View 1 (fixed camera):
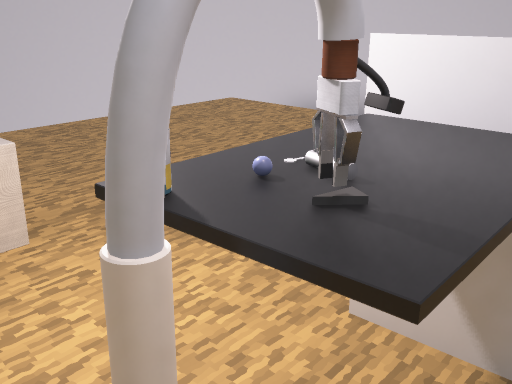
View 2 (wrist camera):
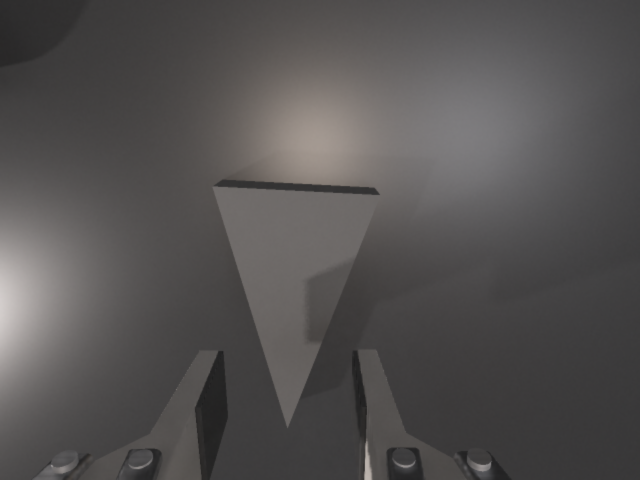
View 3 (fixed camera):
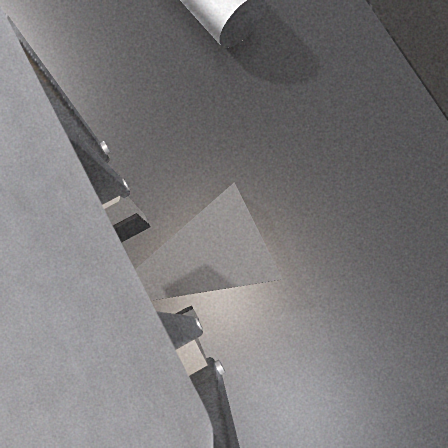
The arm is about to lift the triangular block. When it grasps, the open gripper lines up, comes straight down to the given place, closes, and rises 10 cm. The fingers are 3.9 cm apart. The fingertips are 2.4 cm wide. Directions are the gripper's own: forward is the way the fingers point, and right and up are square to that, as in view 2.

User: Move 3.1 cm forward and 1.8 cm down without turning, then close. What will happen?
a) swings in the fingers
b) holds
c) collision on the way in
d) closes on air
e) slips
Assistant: b

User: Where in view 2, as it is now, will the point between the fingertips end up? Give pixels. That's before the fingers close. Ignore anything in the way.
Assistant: (295, 376)

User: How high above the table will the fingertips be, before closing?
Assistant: 0.7 cm
